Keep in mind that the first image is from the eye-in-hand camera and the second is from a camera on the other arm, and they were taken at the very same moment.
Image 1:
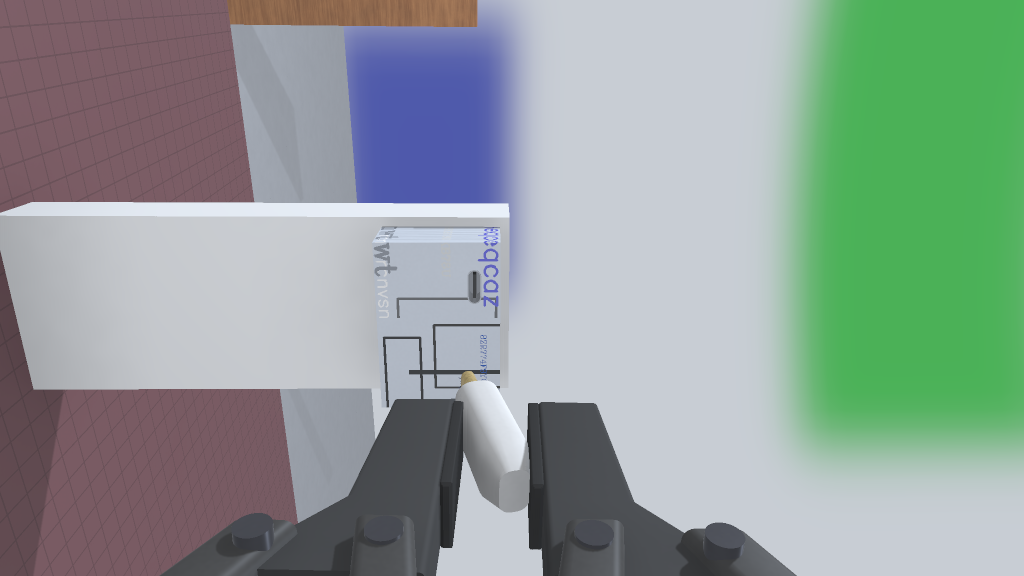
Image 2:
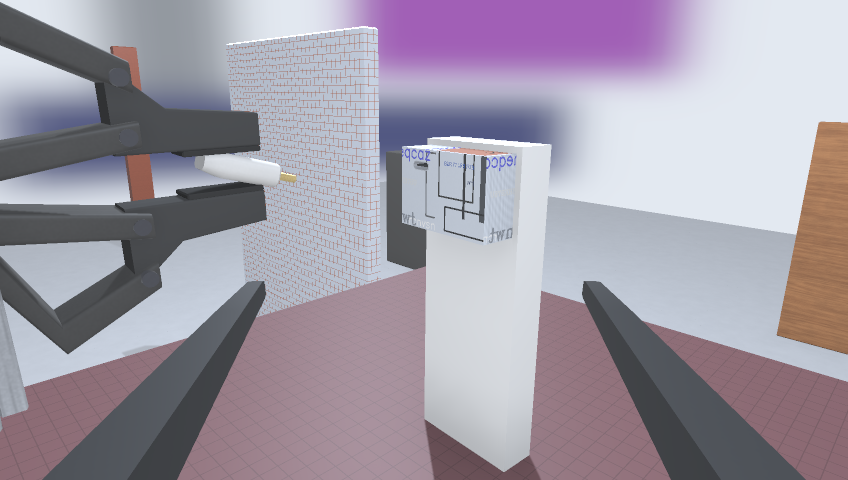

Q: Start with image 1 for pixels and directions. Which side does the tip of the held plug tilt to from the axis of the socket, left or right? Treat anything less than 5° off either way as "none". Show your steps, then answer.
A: Tip at (467, 390)
30 mm back along its center line: (512, 487)
If it were straight, that would be at (459, 486)
The difference has a component of 53.0 px right
At about 6.84 px/mm, that's 53.0 / 6.84 = 7.7 mm
Its rear end leans asin(7.7 / 30) = 15° that way, so its tip points left
Answer: Left
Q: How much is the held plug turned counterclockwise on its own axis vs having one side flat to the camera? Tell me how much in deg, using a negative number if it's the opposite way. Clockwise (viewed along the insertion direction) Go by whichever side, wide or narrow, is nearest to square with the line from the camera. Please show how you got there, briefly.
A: Across its tip, its midline runs from (460, 391) to (473, 389)
Square to the camera, that would run from (461, 393) to (473, 387)
So it's rolled about 22° clockwise
Answer: -22
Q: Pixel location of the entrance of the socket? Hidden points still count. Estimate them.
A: (474, 287)
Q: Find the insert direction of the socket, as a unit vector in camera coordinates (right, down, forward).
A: [-0.02, -0.33, 0.94]
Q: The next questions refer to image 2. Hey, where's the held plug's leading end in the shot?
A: (290, 178)
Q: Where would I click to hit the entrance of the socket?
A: (421, 165)
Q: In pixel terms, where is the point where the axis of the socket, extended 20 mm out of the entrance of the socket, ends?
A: (382, 169)
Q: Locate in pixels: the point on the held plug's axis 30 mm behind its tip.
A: (203, 161)
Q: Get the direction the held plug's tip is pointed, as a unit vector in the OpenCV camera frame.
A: [0.70, 0.08, 0.71]
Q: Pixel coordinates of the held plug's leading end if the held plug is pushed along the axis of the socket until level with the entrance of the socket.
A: (420, 165)
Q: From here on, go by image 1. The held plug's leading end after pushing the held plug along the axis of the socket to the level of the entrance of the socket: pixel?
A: (475, 286)
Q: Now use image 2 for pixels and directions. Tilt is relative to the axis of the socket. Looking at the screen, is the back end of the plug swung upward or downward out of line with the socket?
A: upward
